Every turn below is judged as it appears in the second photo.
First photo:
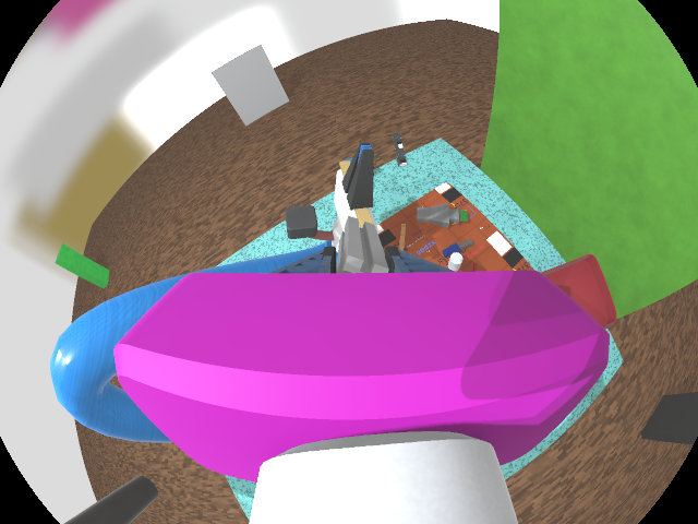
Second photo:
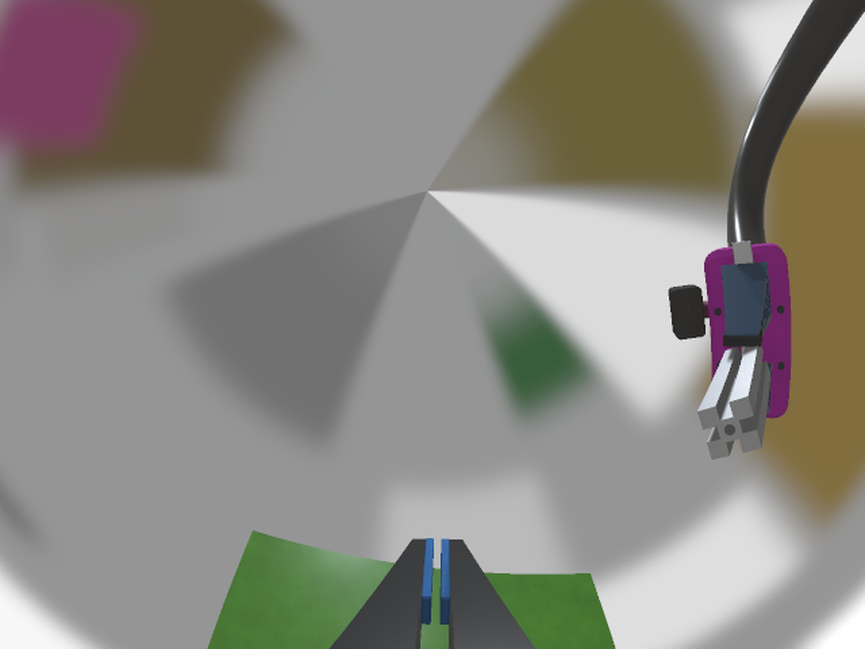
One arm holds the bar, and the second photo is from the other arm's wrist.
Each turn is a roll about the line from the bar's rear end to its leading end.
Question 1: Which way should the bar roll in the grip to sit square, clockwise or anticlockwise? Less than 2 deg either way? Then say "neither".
clockwise
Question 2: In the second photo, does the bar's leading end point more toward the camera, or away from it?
toward
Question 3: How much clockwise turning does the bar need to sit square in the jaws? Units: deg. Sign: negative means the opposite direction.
20
